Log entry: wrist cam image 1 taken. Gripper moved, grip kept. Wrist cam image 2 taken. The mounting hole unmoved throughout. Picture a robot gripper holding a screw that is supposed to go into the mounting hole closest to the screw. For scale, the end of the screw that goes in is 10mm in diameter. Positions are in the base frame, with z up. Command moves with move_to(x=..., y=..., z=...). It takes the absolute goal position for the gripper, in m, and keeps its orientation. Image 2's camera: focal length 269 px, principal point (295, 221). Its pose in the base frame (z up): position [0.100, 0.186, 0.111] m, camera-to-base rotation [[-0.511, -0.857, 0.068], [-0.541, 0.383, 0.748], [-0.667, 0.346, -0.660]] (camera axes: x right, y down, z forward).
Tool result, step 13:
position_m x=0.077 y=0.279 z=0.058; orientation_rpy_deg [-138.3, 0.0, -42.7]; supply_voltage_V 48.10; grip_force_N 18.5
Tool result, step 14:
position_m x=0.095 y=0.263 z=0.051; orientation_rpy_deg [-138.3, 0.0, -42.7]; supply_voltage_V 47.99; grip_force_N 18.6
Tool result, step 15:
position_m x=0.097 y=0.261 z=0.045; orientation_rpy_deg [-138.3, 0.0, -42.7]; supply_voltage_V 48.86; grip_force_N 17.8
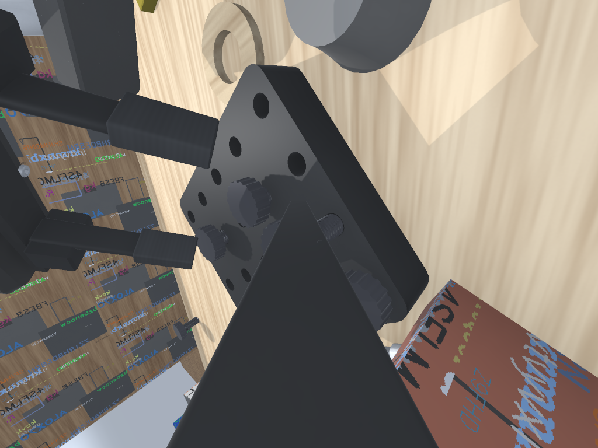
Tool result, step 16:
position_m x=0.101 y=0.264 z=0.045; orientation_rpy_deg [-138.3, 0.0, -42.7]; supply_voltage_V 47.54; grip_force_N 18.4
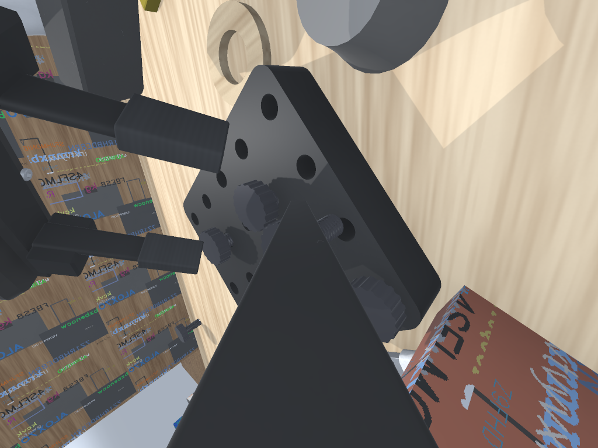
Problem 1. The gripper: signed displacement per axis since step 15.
x=0.004 y=0.003 z=0.000
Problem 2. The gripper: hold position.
move_to(x=0.101, y=0.264, z=0.045)
